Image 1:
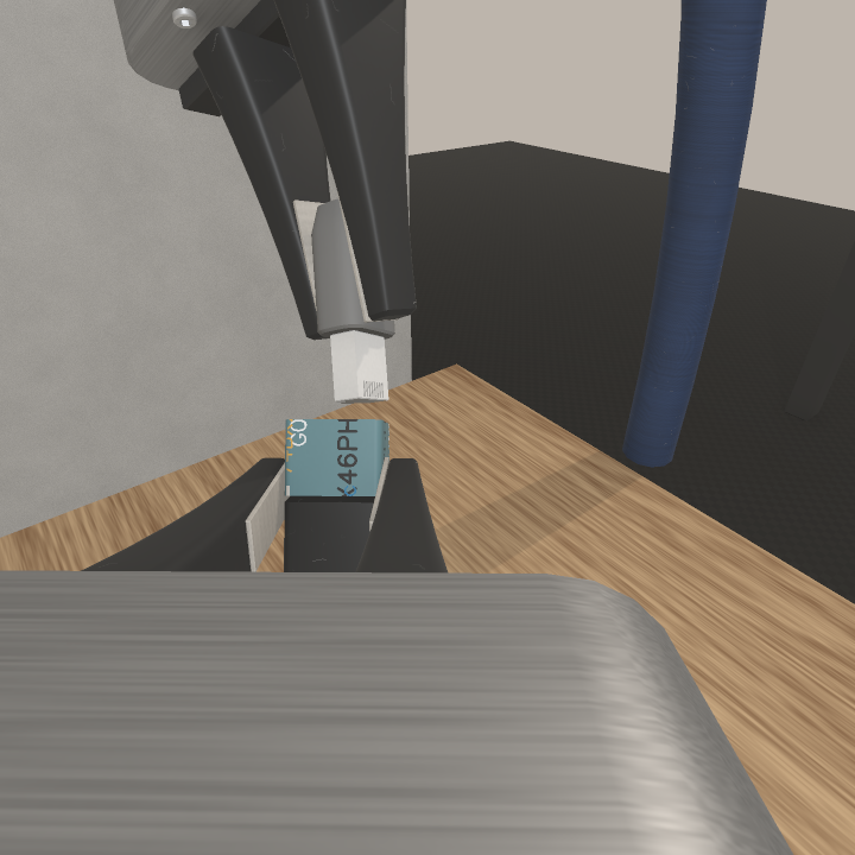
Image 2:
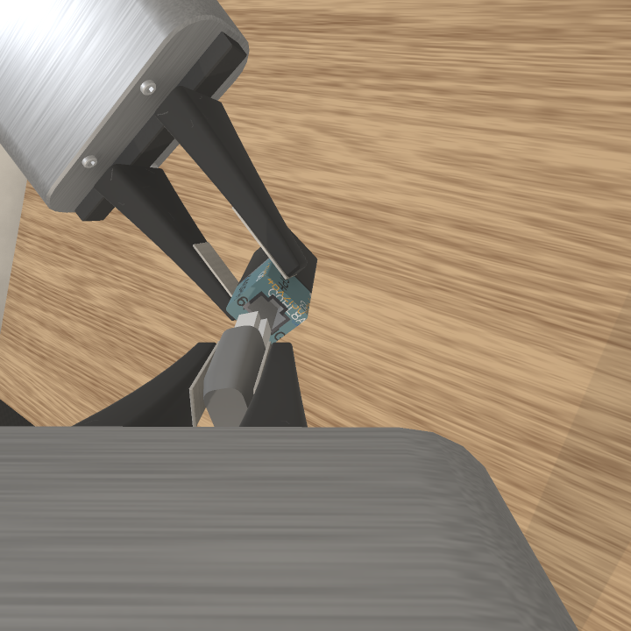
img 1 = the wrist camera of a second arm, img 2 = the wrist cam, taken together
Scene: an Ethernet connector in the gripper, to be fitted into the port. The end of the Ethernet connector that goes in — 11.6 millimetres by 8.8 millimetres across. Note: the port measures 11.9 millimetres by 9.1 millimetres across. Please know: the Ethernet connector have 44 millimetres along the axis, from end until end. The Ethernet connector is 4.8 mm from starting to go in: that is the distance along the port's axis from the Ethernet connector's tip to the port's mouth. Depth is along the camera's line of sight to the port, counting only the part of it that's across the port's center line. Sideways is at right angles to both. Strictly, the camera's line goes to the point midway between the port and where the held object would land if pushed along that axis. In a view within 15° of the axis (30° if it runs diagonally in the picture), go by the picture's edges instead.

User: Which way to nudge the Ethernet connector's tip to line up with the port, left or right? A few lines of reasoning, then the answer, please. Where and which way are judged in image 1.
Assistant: Tip at [362, 401], port at [341, 422]
Gap along the axis ≈ 4.8 mm
Pushed straight in, it lands at [362, 422]
Its miss has a component of 21.3 px right
Scale that way ≈ 4.44 px/mm
Offset = 21.3 / 4.44 = 4.8 mm
Final answer: left
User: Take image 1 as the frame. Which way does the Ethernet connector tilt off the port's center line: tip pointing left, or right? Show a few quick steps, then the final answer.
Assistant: Tip at [362, 401]
20 mm back along its center line: [356, 314]
If it were straight, that would be at [363, 313]
The difference has a component of 6.8 px left
At about 4.41 px/mm, that's 6.8 / 4.41 = 1.5 mm
Its back end leans asin(1.5 / 20) = 4° that way, so its tip points right
Final answer: right
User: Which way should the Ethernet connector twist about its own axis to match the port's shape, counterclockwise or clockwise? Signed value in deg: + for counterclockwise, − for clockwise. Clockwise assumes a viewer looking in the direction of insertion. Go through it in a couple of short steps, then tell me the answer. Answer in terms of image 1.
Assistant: Across its tip, its midline runs from [347, 403] to [378, 398]
Matched to the port, that would run from [343, 402] to [381, 399]
So it's rolled about 29° clockwise
Final answer: +29
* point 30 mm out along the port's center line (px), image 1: [342, 291]
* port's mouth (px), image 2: [266, 313]
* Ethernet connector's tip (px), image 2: [253, 327]
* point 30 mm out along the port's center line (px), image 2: [248, 366]
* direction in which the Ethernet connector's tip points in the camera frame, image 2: [0.02, -0.46, 0.89]
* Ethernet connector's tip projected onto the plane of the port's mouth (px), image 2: [256, 320]
